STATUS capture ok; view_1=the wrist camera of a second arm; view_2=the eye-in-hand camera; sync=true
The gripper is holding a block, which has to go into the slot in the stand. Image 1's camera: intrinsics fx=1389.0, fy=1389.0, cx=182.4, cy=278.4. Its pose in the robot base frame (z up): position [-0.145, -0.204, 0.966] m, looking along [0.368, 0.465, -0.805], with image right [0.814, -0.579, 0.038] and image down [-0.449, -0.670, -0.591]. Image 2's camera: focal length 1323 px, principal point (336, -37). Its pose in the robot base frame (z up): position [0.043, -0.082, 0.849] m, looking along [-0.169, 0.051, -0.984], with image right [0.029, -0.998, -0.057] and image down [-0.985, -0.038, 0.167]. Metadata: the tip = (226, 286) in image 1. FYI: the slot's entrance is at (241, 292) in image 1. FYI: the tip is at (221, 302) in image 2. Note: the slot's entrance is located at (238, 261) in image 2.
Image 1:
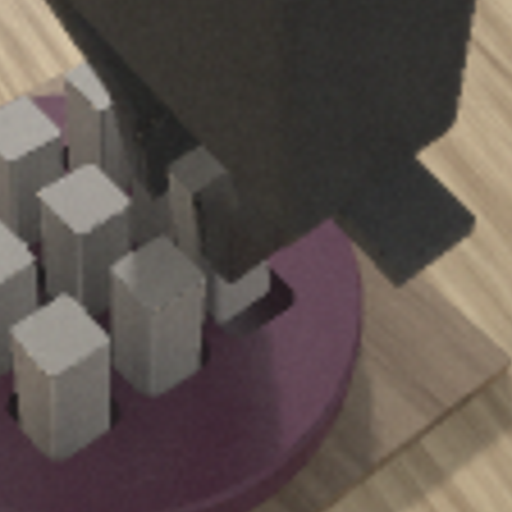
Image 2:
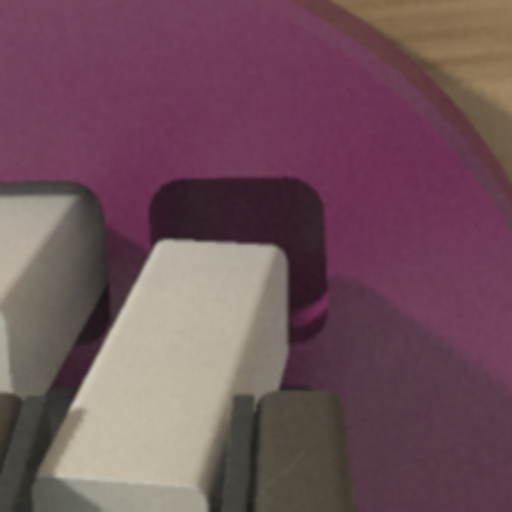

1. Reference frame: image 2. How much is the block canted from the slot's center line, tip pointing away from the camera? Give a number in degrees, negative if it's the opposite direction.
-7

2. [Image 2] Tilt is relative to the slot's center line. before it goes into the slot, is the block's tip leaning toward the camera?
yes

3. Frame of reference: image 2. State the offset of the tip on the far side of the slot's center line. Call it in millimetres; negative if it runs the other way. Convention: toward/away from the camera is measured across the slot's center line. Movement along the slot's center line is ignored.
4

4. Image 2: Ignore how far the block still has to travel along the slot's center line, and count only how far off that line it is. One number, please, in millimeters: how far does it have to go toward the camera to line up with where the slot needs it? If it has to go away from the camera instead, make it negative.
+4 mm

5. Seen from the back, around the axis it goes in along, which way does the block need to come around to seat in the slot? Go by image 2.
Counterclockwise
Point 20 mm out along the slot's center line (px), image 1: (247, 239)
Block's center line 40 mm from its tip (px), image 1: (215, 175)
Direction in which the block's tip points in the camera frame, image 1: [0.08, 0.58, 0.81]
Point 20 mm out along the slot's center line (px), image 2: (212, 339)
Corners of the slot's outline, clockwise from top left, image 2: (146, 178), (323, 175), (329, 343), (156, 345)
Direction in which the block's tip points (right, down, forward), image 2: [0.12, -0.27, 0.96]
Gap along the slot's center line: 3 mm
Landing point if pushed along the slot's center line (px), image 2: (225, 290)
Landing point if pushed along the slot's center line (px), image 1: (225, 295)

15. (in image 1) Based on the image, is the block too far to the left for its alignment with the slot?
Yes
